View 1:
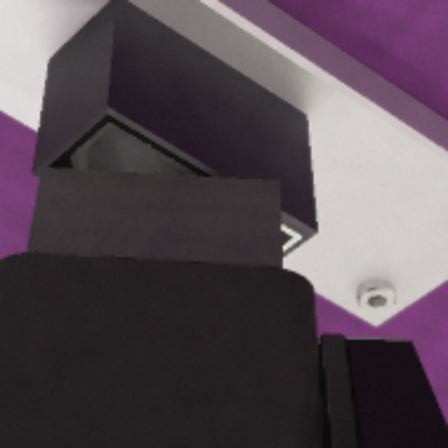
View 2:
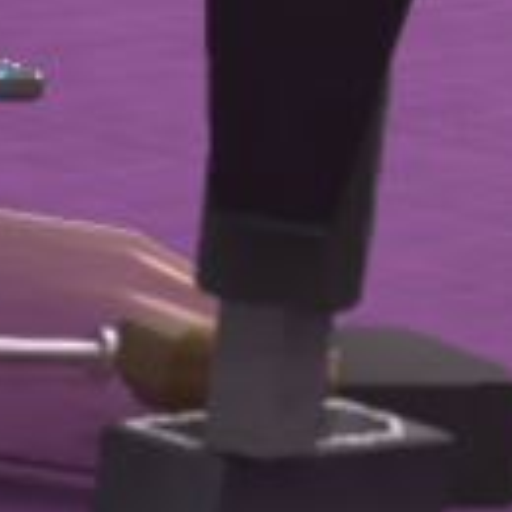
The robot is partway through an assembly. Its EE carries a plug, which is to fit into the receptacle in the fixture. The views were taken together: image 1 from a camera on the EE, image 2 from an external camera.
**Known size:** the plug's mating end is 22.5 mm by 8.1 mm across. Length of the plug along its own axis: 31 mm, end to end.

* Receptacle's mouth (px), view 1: (176, 206)
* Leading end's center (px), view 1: (159, 201)
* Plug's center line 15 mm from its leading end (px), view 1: (150, 333)
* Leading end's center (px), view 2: (265, 422)
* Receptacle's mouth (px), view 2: (281, 427)
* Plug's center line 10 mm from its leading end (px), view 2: (281, 290)
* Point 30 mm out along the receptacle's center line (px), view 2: (339, 26)
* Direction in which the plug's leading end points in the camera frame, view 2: [-0.12, 0.95, 0.28]
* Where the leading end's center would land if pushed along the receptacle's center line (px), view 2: (264, 429)
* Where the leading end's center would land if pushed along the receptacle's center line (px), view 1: (159, 197)

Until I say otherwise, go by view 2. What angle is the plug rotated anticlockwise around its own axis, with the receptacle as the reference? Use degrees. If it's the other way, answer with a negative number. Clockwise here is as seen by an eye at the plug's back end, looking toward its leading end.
38

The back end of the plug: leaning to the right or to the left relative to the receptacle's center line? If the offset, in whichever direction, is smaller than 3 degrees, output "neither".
neither

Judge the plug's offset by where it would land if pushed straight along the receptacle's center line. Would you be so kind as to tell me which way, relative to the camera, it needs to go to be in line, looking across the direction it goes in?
Away from the camera

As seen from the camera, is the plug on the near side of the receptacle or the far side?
near

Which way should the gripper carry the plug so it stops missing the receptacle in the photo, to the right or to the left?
It should carry it to the right.

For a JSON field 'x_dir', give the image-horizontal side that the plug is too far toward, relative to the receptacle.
left

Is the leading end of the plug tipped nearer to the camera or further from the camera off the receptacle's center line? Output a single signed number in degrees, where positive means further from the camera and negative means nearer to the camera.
1
